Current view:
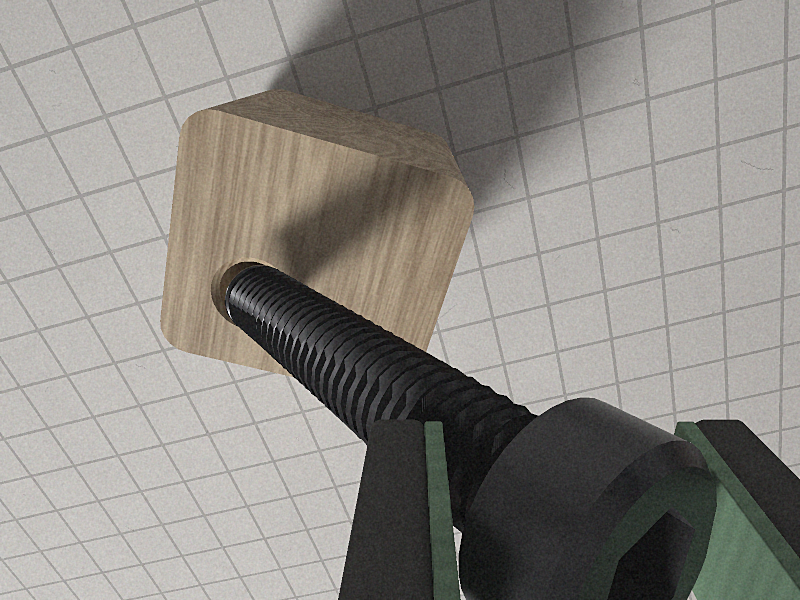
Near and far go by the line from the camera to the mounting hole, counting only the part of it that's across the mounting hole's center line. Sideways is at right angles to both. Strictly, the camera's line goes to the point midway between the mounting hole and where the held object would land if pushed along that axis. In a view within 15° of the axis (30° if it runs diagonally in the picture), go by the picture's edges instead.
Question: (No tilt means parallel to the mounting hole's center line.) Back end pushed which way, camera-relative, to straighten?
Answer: Away from the camera.
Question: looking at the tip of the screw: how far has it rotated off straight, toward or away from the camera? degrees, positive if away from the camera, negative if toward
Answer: +25°
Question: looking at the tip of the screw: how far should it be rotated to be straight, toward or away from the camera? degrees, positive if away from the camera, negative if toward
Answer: -25°
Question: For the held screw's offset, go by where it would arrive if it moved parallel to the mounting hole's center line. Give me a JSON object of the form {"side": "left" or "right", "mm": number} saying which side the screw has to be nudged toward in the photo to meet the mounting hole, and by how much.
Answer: {"side": "left", "mm": 2.0}
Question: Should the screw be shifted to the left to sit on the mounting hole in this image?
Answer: Yes
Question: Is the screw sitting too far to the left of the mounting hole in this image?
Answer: No
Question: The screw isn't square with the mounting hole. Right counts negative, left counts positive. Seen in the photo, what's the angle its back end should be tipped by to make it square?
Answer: 24°
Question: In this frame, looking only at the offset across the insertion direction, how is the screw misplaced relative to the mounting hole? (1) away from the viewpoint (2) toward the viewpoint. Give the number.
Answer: 2
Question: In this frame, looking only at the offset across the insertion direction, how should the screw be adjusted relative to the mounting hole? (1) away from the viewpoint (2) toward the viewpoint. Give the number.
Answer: 1
